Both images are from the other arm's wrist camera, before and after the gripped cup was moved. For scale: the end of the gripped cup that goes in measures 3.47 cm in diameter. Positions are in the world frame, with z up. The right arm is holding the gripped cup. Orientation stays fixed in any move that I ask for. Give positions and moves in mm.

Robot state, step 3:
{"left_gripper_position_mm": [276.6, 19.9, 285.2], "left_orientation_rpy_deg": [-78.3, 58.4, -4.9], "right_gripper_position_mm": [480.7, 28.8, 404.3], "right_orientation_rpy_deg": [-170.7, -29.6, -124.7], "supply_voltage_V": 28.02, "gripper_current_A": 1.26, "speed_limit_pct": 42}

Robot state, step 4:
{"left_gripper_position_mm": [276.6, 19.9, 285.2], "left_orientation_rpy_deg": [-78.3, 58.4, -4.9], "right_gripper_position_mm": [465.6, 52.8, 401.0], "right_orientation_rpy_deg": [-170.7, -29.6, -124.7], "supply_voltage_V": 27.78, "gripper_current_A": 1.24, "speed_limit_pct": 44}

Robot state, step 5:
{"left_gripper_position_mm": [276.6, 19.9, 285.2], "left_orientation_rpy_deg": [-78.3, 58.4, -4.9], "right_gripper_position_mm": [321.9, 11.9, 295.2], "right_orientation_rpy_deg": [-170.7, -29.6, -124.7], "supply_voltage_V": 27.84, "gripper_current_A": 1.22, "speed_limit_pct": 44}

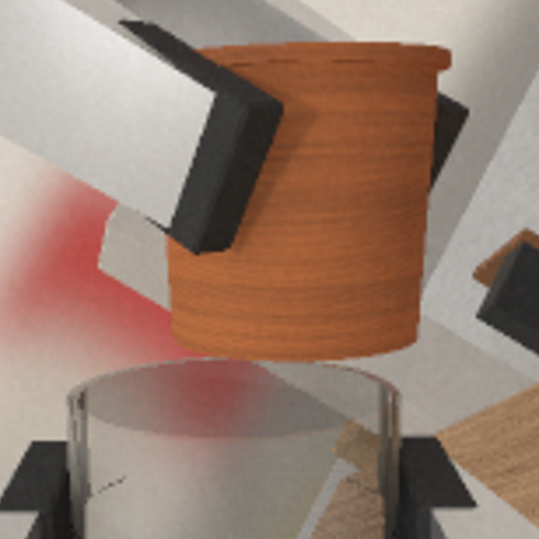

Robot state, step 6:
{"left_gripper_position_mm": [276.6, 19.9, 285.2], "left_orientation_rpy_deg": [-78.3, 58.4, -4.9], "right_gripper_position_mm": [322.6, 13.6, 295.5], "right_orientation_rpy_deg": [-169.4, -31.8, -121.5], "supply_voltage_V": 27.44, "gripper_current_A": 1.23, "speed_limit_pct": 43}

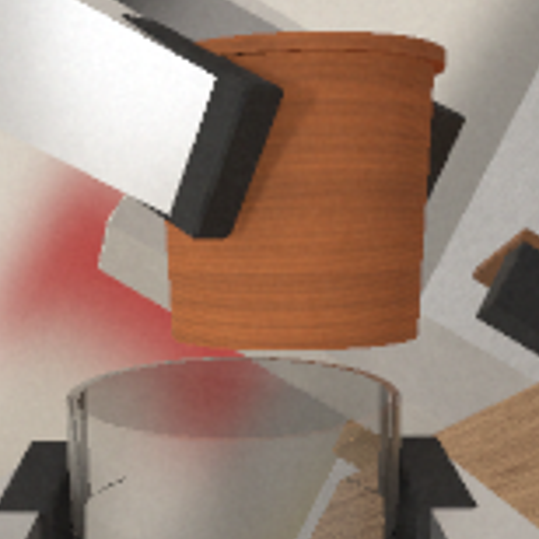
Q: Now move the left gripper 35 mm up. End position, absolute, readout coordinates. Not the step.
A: [276.6, 19.9, 320.2]

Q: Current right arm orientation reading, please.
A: [-169.4, -31.8, -121.5]

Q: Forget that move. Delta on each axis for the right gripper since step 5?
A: [0.7, 1.7, 0.3]
